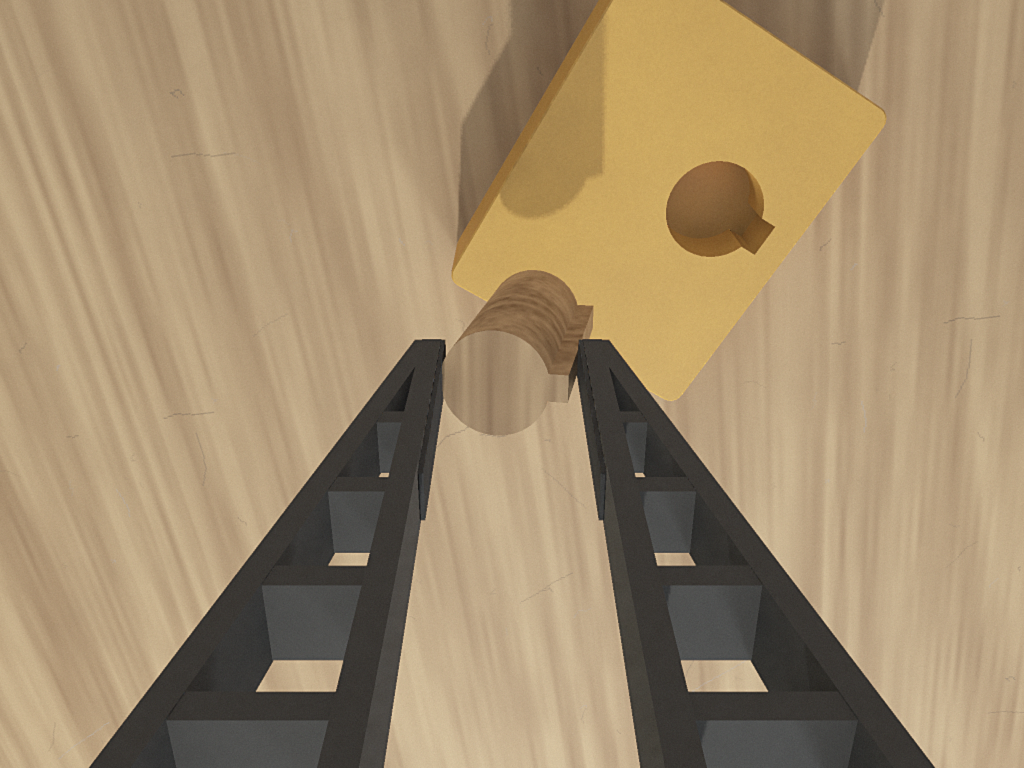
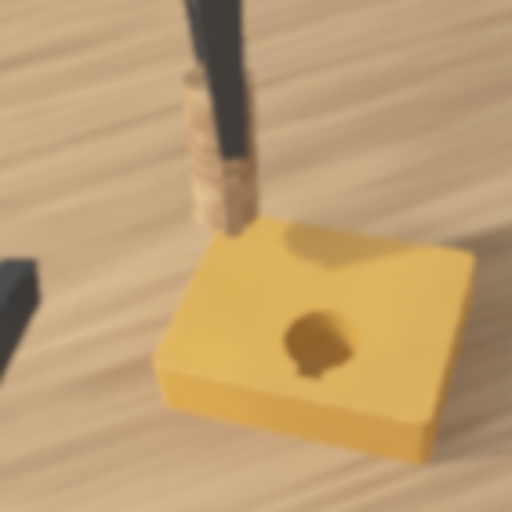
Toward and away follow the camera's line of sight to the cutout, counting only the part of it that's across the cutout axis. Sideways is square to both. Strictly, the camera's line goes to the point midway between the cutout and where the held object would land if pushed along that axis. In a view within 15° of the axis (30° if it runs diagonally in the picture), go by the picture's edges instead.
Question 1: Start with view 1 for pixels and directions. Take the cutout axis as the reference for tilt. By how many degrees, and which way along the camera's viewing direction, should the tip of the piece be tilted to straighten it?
9° toward the camera

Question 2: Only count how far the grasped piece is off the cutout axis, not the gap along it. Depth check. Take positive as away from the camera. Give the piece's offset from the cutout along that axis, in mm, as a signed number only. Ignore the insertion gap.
+2

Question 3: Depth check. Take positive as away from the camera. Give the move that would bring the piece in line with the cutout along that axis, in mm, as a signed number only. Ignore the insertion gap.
-2

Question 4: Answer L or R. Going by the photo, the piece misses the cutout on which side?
L

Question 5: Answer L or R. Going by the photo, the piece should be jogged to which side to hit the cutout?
R

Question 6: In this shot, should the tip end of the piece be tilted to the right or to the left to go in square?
It should be tilted to the left.

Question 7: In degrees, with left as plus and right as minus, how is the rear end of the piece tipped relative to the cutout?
+7°

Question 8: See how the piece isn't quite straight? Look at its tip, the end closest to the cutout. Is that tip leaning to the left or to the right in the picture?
Right

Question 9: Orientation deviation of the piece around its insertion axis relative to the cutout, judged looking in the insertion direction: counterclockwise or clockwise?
counterclockwise
